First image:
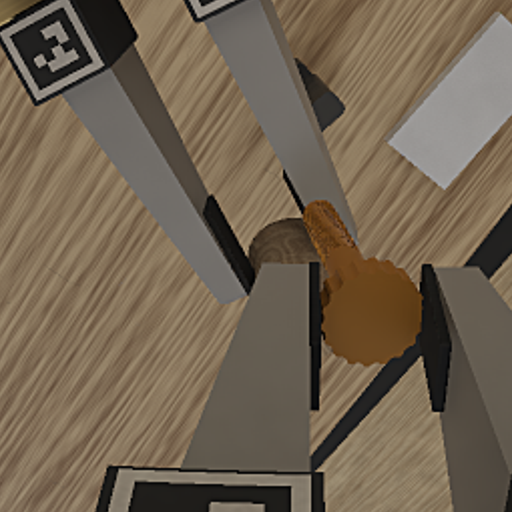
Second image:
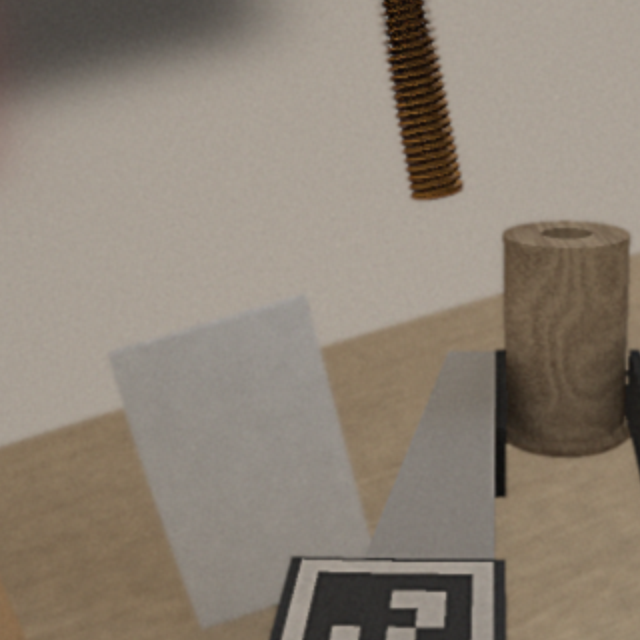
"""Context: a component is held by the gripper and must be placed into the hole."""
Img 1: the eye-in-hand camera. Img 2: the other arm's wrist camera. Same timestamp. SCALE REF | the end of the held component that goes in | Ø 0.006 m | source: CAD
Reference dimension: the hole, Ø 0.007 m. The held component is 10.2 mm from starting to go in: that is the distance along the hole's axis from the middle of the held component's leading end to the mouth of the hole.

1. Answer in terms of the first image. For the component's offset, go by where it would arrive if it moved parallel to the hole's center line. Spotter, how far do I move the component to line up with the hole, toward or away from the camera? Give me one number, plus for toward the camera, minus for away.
-29.9 mm

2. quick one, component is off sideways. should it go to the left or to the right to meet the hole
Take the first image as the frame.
to the left

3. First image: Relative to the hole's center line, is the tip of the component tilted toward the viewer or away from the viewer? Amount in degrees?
6° away

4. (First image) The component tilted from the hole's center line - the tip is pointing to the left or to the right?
Left

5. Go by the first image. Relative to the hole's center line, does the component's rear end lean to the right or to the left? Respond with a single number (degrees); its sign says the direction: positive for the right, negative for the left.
+7
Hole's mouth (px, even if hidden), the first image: [300, 328]
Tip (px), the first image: [318, 215]
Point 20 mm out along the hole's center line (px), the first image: [306, 390]
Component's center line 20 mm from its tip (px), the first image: [342, 259]
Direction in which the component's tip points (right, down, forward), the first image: [-0.16, -0.38, 0.91]
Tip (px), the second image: [437, 193]
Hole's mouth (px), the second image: [566, 233]
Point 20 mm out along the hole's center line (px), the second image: [566, 84]
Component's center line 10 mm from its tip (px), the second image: [420, 100]
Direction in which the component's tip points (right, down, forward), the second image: [0.16, 0.91, 0.39]
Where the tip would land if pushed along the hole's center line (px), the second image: [440, 286]
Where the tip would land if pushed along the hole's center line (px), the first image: [314, 189]

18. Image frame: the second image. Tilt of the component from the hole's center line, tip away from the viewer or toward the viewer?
Away
